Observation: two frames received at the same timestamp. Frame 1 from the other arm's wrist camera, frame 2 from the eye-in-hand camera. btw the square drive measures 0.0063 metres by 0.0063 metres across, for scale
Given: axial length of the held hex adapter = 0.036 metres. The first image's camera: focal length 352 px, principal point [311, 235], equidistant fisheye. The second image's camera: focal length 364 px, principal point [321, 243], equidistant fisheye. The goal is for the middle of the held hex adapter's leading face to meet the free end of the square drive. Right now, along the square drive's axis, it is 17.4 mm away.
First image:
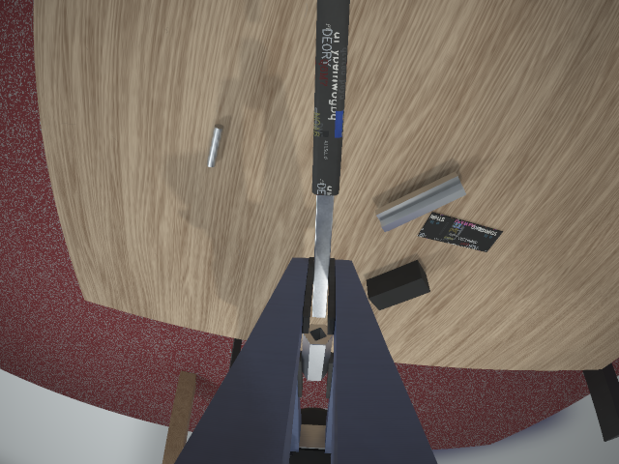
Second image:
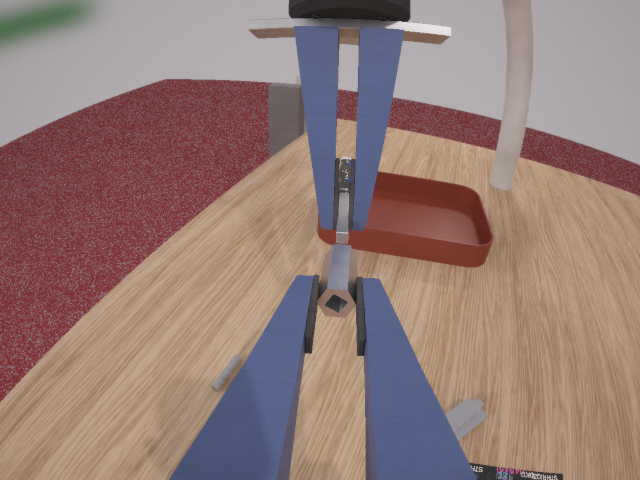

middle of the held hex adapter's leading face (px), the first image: [318, 334]
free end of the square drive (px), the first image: [319, 312]
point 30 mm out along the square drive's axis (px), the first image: [316, 350]
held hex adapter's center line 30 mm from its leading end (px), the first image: [315, 365]
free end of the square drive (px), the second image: [342, 238]
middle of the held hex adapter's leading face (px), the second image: [341, 256]
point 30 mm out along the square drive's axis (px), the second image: [340, 267]
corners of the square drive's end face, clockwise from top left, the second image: [336, 232], [348, 232], [348, 244], [335, 243]
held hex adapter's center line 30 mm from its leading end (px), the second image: [337, 294]
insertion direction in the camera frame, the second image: [0.08, -0.44, 0.89]
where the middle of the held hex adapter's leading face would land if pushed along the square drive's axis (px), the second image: [342, 240]
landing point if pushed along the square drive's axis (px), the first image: [319, 310]
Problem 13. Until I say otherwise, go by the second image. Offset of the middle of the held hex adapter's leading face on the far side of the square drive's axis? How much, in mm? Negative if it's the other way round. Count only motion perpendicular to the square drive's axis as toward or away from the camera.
1.3
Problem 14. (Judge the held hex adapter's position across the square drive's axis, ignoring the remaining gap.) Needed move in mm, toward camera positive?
1.3 mm
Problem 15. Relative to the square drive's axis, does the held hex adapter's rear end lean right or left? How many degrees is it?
left, 1.2°
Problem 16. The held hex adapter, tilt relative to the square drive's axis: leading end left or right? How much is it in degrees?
right, 1.2°
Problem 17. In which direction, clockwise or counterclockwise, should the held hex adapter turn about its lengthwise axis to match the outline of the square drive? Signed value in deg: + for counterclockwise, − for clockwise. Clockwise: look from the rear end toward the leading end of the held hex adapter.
31.5
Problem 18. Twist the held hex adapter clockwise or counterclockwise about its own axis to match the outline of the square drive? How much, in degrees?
counterclockwise, 31.5°
